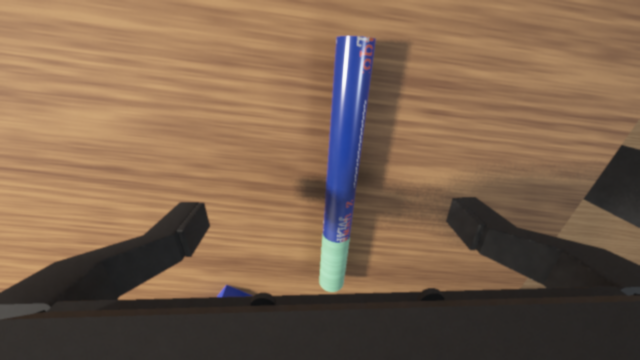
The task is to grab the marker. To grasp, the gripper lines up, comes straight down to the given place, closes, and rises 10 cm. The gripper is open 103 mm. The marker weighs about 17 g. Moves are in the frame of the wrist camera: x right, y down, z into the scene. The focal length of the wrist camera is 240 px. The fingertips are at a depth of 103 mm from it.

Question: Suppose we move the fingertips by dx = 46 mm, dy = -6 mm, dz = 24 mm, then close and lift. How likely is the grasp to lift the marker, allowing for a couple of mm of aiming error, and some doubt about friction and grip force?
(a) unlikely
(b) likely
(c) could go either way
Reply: c

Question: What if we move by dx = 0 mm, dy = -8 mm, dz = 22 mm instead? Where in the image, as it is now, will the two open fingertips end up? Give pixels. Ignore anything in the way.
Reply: [228, 192] and [425, 189]

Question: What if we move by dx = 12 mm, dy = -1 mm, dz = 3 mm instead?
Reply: [239, 210] and [471, 206]

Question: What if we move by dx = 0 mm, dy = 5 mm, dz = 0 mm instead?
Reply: [207, 226] and [448, 221]

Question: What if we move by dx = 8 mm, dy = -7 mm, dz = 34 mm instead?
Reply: [249, 192] and [430, 189]

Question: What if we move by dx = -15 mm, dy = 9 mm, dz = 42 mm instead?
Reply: [215, 219] and [386, 216]
